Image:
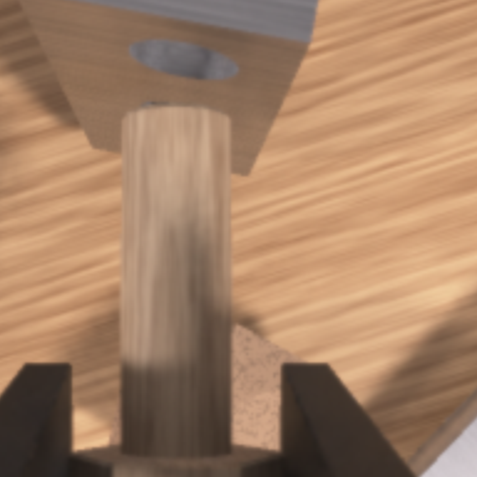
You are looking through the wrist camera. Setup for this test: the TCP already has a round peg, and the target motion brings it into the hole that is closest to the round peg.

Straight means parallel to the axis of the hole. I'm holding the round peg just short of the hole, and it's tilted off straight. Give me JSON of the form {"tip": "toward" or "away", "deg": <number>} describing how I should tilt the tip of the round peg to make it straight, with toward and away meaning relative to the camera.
{"tip": "toward", "deg": 2.7}
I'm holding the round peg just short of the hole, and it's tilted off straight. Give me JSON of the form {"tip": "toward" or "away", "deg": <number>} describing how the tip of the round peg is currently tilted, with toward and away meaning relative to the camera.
{"tip": "away", "deg": 2.7}
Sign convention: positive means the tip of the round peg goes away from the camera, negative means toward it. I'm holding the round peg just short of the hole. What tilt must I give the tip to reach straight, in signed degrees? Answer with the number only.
-2.7
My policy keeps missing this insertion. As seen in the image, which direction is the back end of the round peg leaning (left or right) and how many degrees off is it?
Right, 10.4 degrees
